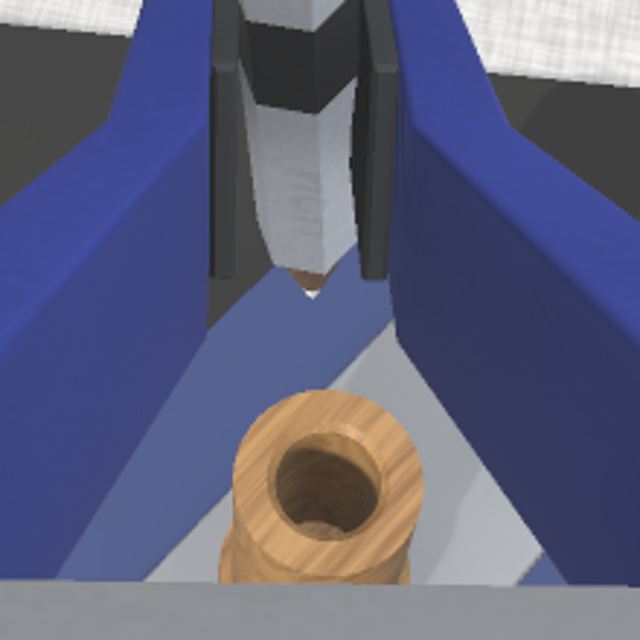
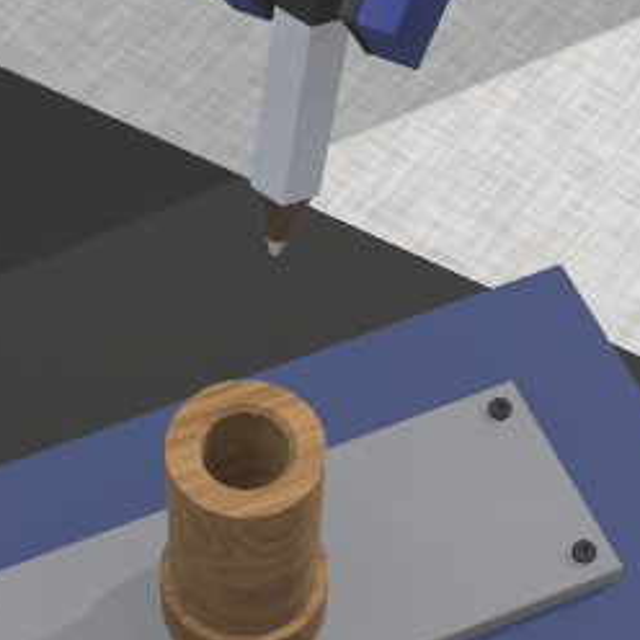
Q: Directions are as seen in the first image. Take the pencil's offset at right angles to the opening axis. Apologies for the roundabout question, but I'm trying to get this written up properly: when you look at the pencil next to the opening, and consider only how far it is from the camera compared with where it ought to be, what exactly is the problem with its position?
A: It's too far from the camera
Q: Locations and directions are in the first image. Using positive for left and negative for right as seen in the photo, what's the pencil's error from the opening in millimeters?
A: +4.9 mm
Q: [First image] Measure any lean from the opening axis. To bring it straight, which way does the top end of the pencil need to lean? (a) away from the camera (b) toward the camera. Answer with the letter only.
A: a
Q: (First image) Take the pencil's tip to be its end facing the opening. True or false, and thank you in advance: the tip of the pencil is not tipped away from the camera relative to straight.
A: False
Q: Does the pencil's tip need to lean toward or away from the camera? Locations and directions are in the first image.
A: It needs to lean toward the camera.
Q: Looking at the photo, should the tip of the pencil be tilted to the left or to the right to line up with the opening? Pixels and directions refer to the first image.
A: To the left.
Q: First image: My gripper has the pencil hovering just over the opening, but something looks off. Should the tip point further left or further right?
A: Further left.
